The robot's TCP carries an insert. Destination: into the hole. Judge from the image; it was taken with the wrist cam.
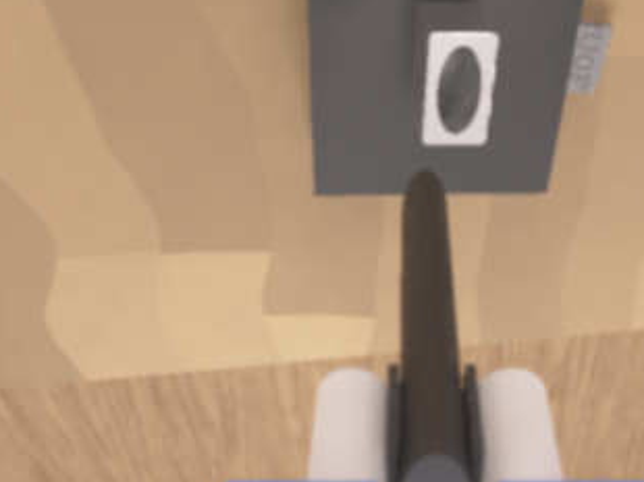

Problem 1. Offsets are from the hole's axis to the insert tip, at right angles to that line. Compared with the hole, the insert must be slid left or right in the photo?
Right
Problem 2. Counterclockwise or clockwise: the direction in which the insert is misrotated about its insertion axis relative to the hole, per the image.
counterclockwise
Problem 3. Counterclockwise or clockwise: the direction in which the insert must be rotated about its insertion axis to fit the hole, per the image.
clockwise
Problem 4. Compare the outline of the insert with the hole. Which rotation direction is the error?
Counterclockwise
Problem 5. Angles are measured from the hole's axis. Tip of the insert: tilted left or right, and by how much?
Right by 6°
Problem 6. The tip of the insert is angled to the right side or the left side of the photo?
It is angled to the right side.
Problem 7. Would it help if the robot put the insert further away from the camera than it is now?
Yes
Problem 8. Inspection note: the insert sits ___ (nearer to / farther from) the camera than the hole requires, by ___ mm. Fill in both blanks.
Nearer to, 10.3 mm
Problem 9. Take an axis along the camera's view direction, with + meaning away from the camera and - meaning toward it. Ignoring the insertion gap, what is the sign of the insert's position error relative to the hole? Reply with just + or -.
-
